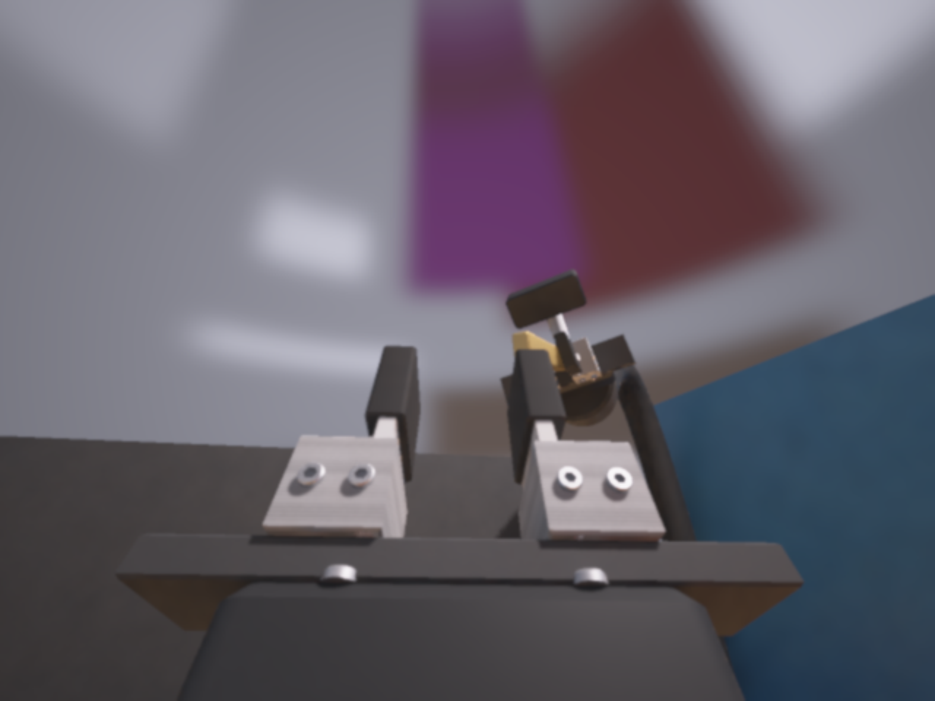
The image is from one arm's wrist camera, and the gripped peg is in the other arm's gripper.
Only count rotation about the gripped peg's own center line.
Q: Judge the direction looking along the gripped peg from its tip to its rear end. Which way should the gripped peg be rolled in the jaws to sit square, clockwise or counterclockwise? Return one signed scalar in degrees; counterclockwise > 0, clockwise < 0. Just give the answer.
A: 12
